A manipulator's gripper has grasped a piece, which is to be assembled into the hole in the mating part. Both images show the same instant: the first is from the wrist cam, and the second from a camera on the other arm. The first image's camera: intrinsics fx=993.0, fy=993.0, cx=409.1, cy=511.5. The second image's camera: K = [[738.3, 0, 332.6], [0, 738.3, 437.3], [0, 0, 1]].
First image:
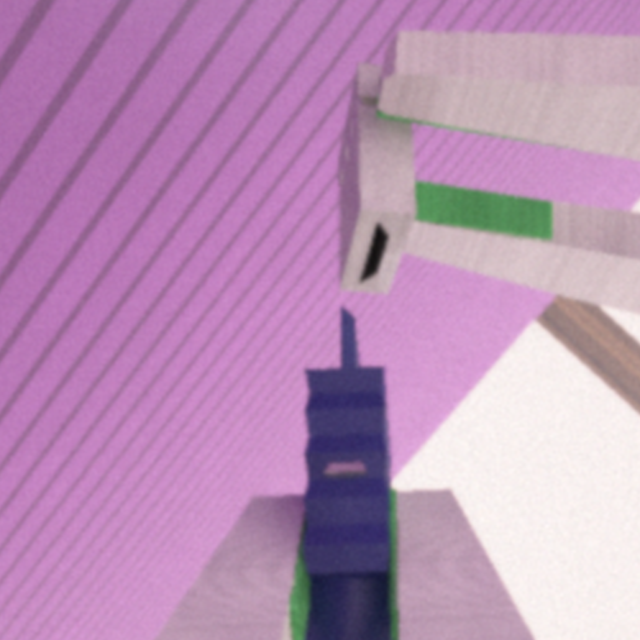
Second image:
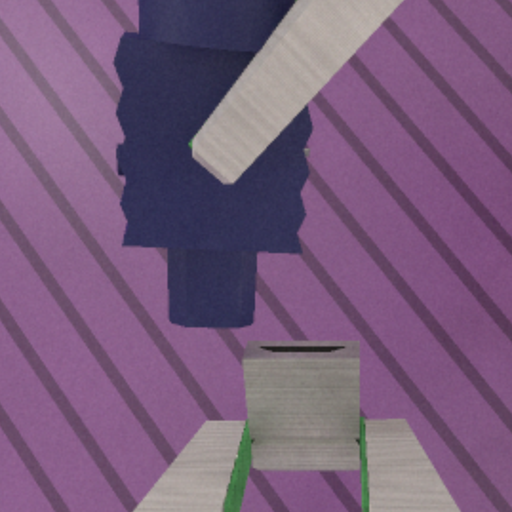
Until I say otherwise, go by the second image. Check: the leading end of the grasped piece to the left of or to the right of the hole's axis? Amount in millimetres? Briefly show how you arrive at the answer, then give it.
Leading end at (211, 325), hole at (302, 349)
Gap along the axis ≈ 3.9 mm
Pushed straight in, it lands at (214, 346)
Its miss has a component of 87.2 px to the left
Scale that way ≈ 5.82 px/mm
Offset = 87.2 / 5.82 = 15.0 mm
Final answer: Left, 15.0 mm

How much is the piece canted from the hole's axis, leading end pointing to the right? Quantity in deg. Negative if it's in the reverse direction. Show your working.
Leading end at (211, 325)
30 mm back along its center line: (215, 140)
If it were straight, that would be at (189, 139)
The difference has a component of 25.2 px to the right
At about 6.77 px/mm, that's 25.2 / 6.77 = 3.7 mm
Its back end leans asin(3.7 / 30) = 7° that way, so its leading end points to the left
Final answer: -7

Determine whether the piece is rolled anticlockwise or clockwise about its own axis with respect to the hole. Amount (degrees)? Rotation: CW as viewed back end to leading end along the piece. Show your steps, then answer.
Across its leading end, its midline runs from (172, 324) to (250, 326)
Matched to the hole, that would run from (173, 321) to (250, 330)
So it's rolled about 12° anticlockwise
Final answer: Anticlockwise, 12°

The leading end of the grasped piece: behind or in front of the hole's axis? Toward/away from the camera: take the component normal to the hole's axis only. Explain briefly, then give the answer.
The second image: leading end at (211, 325), hole at (302, 349)
The first image: leading end at (350, 334), hole at (375, 254)
Let g be the gap along the axis, d the offset away from the second image's camera, and s the offset to the right in the second image
s ≈ -15.0 mm
In the second image it looks 4.7 mm out along the axis: 0.9 g + 0.43 d + 0.03 s = 4.7
In the first image it looks -3.9 mm across the axis (right is positive): -1.0 d + 0.02 s = -3.9
Solving: g = 4.0 mm, d = 3.6 mm
Final answer: Behind
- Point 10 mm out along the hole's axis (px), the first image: (377, 320)
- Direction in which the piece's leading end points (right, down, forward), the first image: [-0.04, -0.91, 0.42]
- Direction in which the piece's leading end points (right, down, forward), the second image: [-0.10, 0.85, 0.52]
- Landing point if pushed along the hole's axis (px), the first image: (350, 310)
